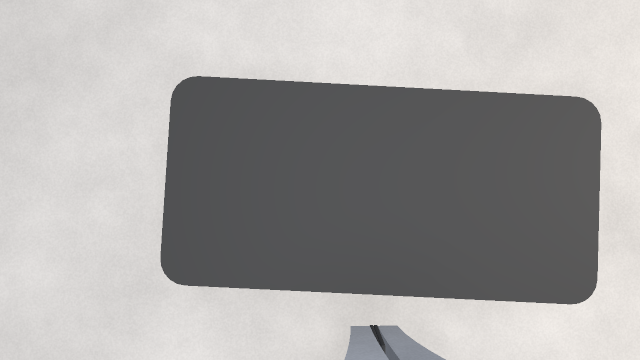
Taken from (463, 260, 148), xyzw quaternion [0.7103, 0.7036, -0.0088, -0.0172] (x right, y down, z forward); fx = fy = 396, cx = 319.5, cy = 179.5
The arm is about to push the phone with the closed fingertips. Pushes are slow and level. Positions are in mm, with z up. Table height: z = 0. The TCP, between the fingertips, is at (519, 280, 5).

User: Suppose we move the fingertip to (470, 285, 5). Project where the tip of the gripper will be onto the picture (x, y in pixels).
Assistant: (384, 213)

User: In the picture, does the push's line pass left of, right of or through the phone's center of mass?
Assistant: Through it

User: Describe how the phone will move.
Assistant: It slides along with almost no turn.
